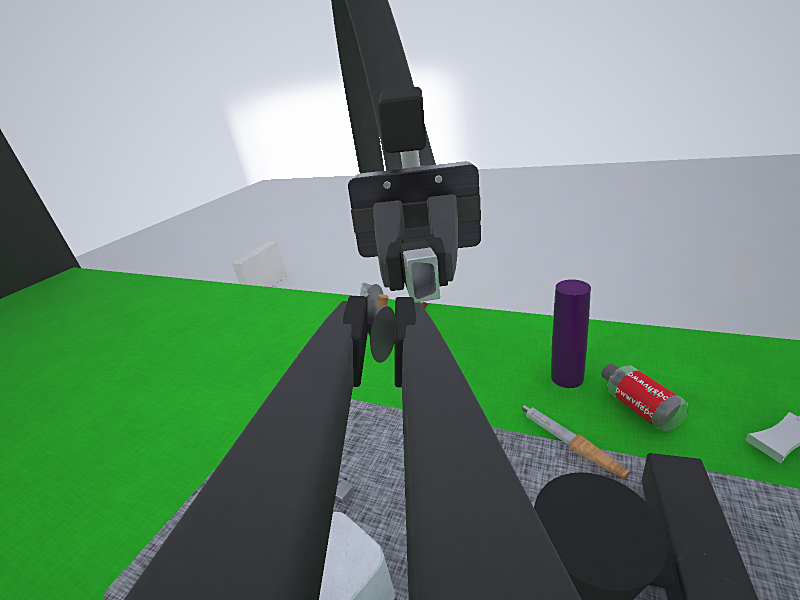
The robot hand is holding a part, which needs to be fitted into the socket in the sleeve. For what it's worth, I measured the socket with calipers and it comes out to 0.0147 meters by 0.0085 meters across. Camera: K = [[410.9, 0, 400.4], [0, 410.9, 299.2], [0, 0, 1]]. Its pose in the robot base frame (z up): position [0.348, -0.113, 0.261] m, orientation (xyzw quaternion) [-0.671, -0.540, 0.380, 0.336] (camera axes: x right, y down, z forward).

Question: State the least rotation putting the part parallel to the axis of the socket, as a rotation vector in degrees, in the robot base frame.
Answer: [1, -1, -6]
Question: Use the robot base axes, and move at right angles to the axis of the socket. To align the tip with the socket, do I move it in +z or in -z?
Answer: +z
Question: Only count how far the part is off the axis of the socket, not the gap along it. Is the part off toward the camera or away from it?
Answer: away
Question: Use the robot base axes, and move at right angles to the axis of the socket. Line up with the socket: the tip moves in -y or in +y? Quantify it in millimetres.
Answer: +y, 21.7 mm
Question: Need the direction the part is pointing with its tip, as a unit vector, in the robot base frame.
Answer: [-0.99, -0.11, -0.09]
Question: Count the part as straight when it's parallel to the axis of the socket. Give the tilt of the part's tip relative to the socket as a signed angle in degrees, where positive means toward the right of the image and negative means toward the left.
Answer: -6°
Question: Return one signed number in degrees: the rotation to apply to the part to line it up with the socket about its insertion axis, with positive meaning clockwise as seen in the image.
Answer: -14
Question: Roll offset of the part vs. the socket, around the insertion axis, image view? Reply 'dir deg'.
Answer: cw 14
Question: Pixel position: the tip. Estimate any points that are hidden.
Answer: (368, 298)
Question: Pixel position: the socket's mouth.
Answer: (424, 279)
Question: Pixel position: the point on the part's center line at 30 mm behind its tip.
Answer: (383, 334)
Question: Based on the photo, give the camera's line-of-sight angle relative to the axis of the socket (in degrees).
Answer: 22°
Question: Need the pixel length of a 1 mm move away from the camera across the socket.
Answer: 2.5
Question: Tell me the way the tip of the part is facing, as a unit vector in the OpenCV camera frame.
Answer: [-0.22, -0.37, 0.90]
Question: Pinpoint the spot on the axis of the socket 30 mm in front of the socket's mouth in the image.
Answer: (440, 312)
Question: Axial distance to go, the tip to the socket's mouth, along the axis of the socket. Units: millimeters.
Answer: 0.5 mm
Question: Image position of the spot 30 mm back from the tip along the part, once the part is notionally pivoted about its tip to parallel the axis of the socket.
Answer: (372, 335)
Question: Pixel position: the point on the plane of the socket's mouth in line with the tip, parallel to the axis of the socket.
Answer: (368, 298)
